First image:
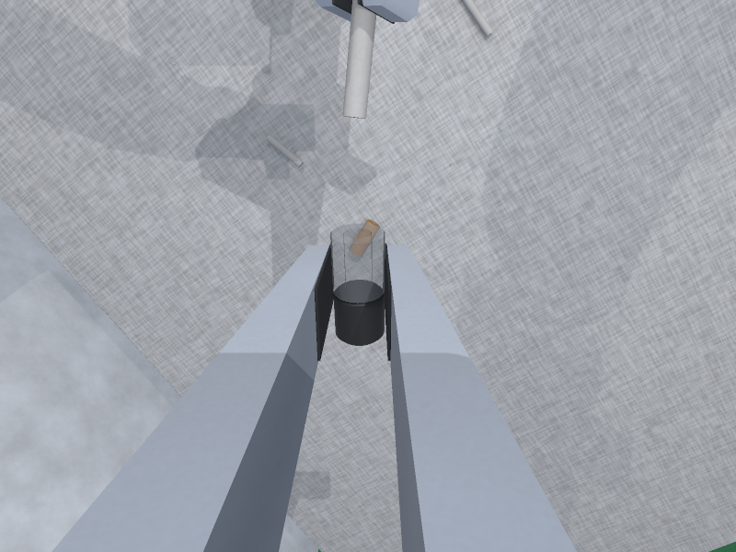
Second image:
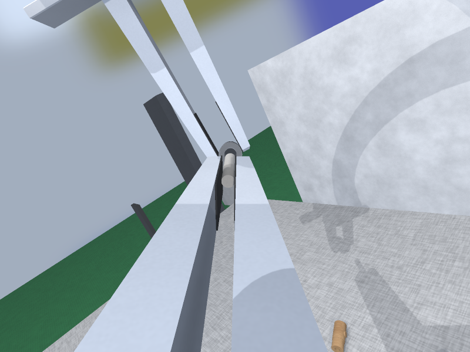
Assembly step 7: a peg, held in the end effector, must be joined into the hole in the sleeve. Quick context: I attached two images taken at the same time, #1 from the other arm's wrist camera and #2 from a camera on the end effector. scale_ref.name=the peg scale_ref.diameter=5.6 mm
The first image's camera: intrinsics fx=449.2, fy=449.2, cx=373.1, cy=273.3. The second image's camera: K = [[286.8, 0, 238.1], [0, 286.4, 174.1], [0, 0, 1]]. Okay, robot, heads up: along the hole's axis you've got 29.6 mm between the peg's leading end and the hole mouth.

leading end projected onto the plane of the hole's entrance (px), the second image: [230, 154]
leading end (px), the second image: [230, 158]
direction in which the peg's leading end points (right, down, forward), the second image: [0.00, -0.34, 0.94]
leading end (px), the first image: [354, 117]
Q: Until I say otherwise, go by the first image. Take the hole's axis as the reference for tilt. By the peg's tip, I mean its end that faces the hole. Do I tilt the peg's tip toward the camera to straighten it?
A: No.
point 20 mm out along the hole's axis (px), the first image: [355, 158]
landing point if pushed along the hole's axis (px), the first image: [357, 233]
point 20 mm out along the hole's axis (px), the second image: [230, 157]
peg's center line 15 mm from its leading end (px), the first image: [360, 48]
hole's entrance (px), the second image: [230, 154]
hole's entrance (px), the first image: [357, 233]
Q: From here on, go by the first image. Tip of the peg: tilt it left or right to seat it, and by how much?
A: Right by 7°
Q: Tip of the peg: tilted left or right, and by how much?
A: Left by 7°
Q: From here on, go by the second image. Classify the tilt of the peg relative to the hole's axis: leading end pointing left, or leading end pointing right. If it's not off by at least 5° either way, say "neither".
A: neither
